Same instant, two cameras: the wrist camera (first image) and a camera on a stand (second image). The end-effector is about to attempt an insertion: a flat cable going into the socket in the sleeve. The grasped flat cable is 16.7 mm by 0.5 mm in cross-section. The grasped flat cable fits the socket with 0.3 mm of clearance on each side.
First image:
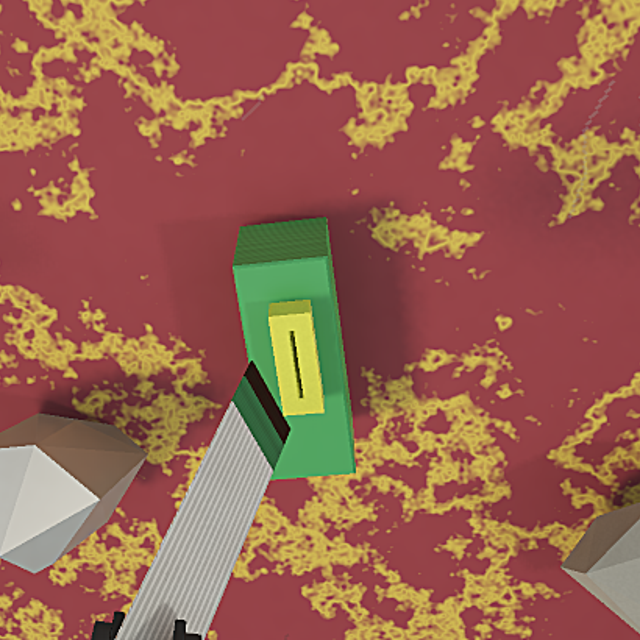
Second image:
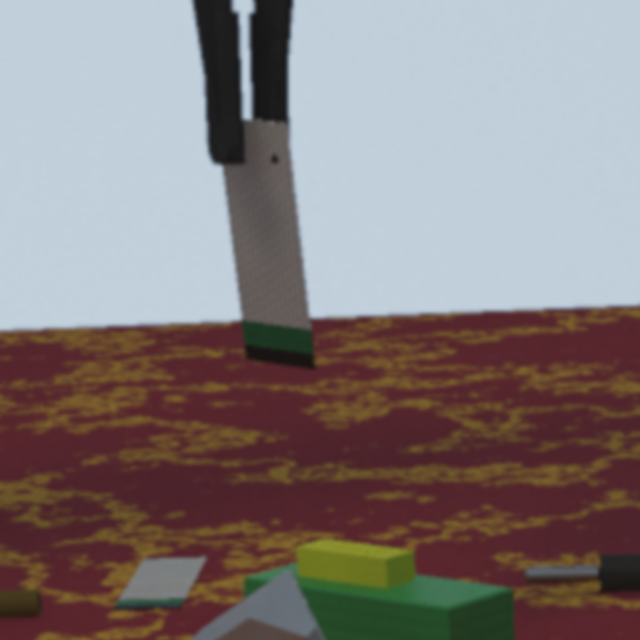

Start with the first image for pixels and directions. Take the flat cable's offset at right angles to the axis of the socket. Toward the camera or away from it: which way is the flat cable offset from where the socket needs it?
Toward
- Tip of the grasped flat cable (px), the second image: (281, 364)
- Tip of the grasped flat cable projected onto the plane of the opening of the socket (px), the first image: (278, 296)
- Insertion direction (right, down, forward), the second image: [0.06, 0.98, 0.20]
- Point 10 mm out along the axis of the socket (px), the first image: (295, 389)
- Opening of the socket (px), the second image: (354, 548)

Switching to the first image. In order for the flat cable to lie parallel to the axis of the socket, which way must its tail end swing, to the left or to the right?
Right
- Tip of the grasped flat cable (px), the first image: (271, 395)
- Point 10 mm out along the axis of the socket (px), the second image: (352, 503)

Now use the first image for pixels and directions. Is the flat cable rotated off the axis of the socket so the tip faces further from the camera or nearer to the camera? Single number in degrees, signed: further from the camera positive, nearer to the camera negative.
-15

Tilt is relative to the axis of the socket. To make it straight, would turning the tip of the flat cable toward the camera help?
No

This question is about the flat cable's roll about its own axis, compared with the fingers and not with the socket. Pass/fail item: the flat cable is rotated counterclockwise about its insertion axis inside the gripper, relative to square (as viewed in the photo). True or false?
True

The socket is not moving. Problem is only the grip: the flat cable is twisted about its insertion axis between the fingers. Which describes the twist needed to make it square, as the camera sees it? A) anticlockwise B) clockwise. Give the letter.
B
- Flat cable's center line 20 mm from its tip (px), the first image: (232, 482)
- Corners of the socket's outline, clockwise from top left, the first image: (289, 331), (293, 331), (303, 398), (299, 398)
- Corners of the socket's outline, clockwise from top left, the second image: (323, 545), (326, 544), (386, 552), (383, 553)

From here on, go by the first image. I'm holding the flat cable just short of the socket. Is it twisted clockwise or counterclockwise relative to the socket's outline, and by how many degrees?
Counterclockwise, 15 degrees.

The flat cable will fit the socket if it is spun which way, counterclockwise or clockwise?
clockwise
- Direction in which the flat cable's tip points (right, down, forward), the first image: [0.36, -0.54, 0.76]
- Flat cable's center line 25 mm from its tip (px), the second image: (268, 262)
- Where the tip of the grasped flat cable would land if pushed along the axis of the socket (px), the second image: (289, 542)
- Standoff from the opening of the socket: 39 mm
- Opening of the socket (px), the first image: (296, 365)

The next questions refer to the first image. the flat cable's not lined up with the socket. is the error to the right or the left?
to the left

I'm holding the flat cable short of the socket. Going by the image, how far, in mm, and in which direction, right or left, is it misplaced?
5 mm, left
